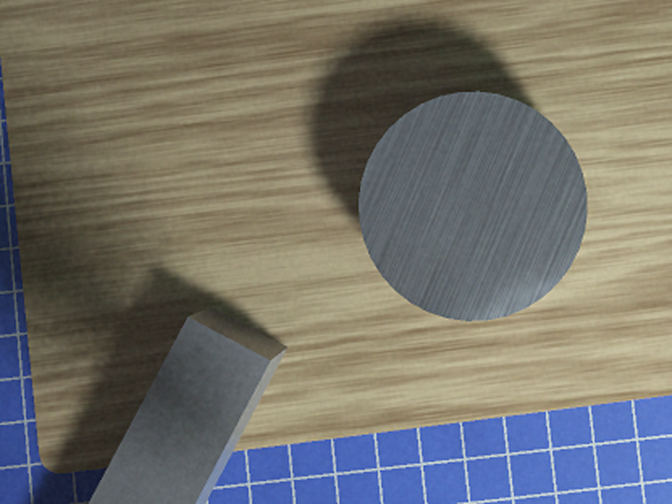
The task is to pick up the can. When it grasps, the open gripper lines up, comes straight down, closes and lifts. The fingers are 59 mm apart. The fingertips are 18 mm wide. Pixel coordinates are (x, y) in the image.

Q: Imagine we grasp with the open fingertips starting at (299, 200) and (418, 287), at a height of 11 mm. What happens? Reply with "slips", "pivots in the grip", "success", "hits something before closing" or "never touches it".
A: hits something before closing
